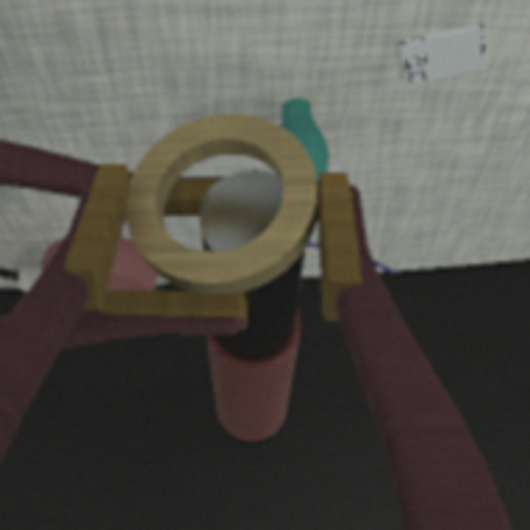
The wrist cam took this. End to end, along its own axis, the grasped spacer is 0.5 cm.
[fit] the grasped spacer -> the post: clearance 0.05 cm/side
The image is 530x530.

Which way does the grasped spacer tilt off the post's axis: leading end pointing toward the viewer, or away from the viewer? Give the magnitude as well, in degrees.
toward, 1°

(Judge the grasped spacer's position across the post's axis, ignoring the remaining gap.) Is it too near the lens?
Yes

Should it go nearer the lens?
No

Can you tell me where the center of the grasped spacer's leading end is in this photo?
(224, 207)

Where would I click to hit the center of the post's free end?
(254, 216)

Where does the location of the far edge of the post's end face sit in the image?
(253, 169)

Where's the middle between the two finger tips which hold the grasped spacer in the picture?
(222, 187)

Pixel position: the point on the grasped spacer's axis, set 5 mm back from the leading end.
(219, 193)

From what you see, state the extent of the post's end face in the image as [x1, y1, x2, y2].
[199, 170, 309, 266]

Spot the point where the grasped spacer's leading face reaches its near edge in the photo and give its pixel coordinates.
(224, 294)

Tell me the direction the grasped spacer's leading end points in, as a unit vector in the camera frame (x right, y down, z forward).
[0.13, 0.59, 0.80]

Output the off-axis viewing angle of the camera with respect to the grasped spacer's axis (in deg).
32°

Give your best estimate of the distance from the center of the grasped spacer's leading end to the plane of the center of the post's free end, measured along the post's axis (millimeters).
12.7 mm

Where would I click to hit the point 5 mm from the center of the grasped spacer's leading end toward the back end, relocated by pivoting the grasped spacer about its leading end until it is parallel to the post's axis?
(224, 194)

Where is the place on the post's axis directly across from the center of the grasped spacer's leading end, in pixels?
(255, 183)

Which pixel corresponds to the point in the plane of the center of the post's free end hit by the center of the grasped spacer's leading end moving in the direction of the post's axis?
(226, 239)
